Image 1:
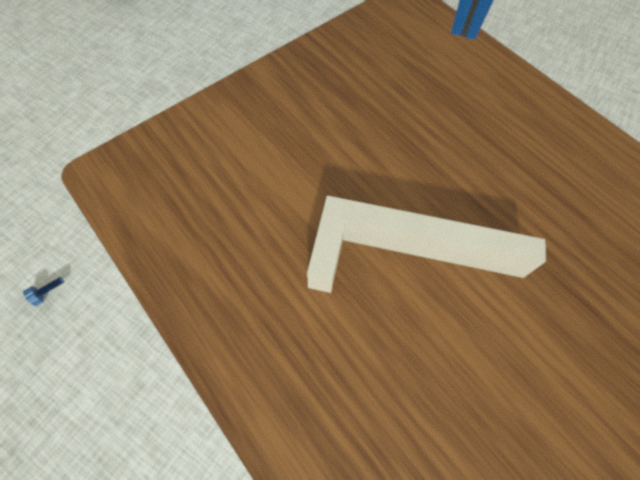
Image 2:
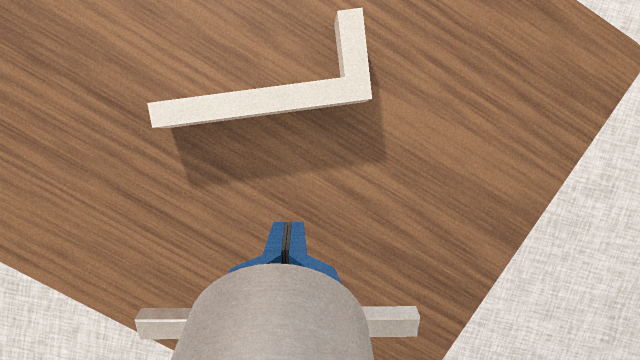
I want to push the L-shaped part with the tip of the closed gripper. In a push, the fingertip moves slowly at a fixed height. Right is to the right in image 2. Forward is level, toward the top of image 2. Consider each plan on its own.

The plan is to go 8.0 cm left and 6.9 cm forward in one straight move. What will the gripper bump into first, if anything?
Nothing

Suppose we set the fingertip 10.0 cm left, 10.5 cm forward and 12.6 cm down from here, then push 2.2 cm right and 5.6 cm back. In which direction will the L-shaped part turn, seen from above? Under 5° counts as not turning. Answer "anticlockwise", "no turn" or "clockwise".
anticlockwise

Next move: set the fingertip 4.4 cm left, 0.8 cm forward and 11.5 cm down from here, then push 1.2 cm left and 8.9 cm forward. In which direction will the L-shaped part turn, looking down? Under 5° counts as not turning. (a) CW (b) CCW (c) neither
a
